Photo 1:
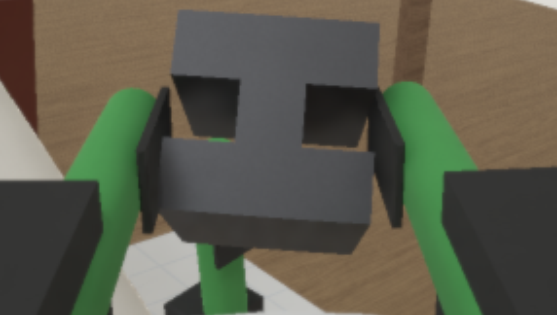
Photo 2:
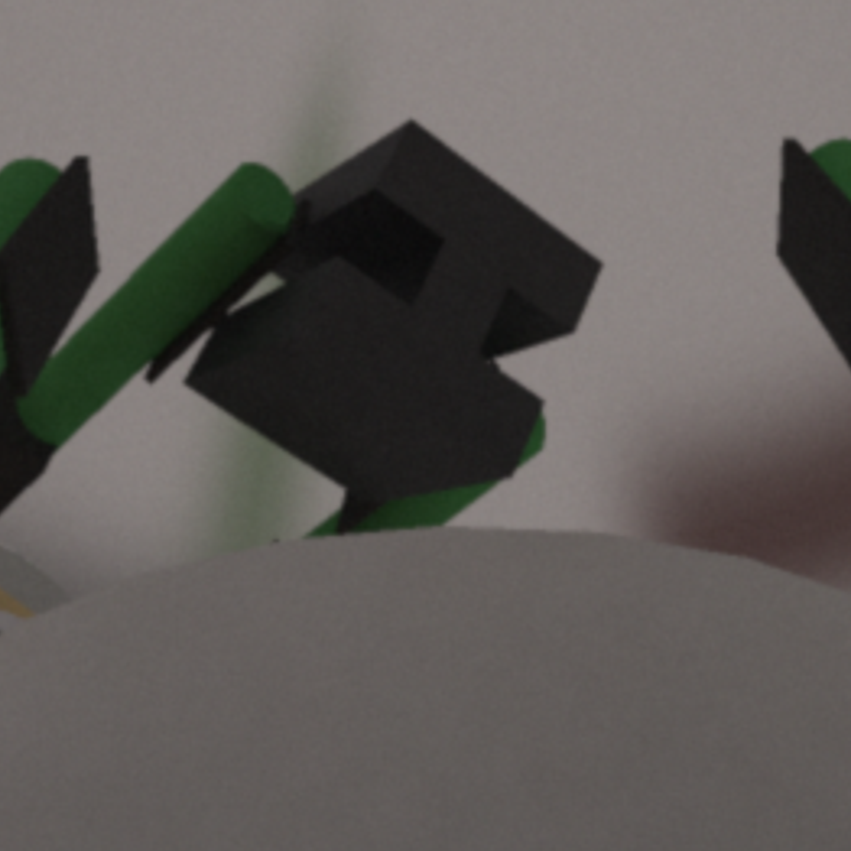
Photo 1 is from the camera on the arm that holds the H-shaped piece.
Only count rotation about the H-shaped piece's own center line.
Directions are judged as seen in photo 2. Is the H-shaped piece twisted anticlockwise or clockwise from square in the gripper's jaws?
anticlockwise
